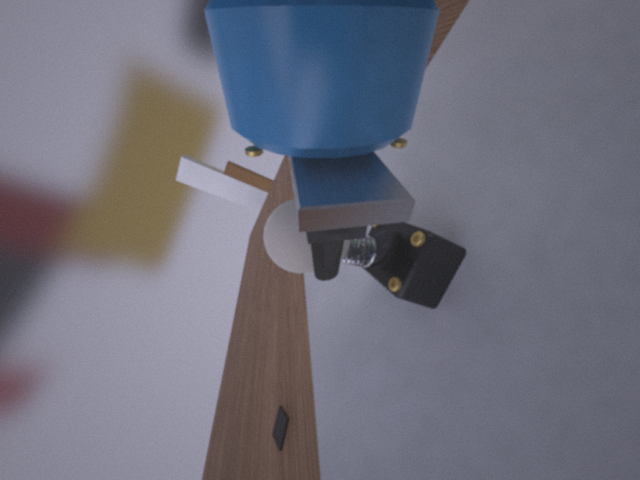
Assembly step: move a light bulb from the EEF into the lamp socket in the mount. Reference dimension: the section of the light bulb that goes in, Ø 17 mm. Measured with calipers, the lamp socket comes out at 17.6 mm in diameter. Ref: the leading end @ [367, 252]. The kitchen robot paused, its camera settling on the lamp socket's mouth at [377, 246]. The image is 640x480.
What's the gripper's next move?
Swing the light bulb's tail end 6.3 degrees up in the image, pivoting on its leading end. Move the light bulb 5 mm up in the image and 2 mm towards the camera. Then push it straight in.
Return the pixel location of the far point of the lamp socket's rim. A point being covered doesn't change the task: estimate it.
[369, 243]
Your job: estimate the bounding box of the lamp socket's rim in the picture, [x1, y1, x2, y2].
[367, 230, 389, 262]
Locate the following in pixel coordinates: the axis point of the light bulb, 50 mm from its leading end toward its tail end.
[275, 230]
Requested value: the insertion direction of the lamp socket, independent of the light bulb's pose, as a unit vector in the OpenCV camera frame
[0.87, 0.33, 0.36]
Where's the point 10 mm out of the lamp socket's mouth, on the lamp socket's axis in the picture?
[362, 240]
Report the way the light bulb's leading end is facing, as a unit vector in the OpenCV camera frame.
[0.90, 0.22, 0.38]
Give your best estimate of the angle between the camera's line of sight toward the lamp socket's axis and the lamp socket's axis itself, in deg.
55.6 degrees
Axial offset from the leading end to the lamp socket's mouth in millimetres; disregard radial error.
3 mm
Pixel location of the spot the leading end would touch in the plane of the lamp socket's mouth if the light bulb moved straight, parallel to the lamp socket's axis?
[372, 253]
